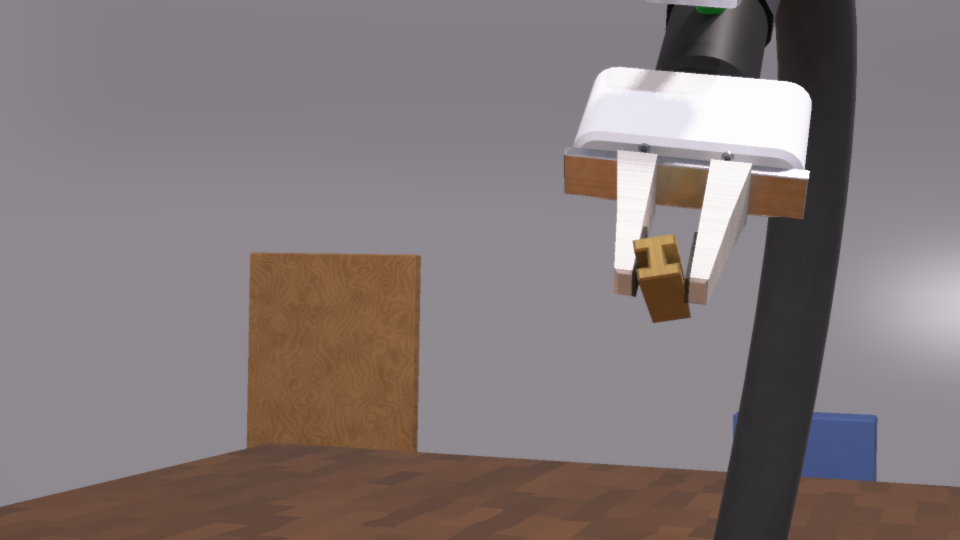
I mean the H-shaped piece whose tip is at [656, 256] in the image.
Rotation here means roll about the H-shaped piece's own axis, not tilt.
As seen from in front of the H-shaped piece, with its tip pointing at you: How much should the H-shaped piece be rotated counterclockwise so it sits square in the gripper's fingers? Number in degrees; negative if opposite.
-16
